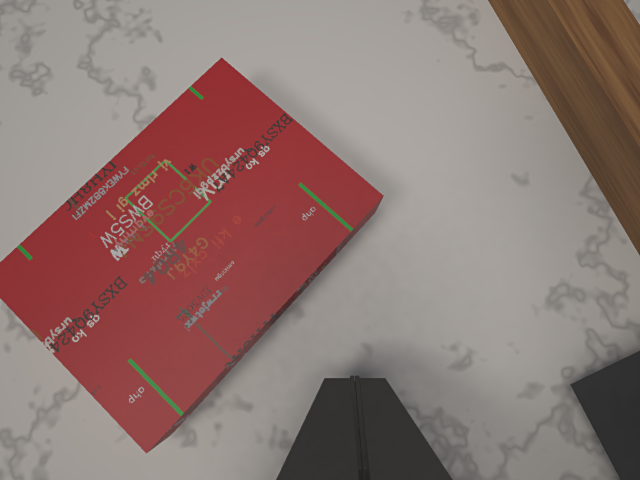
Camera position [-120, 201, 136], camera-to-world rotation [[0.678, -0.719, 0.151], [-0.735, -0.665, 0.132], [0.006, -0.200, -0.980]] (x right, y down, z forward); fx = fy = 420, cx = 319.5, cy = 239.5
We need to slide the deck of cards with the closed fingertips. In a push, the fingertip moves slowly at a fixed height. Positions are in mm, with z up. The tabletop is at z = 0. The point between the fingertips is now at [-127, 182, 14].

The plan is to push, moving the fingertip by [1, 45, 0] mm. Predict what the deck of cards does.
It slides along with almost no turn.
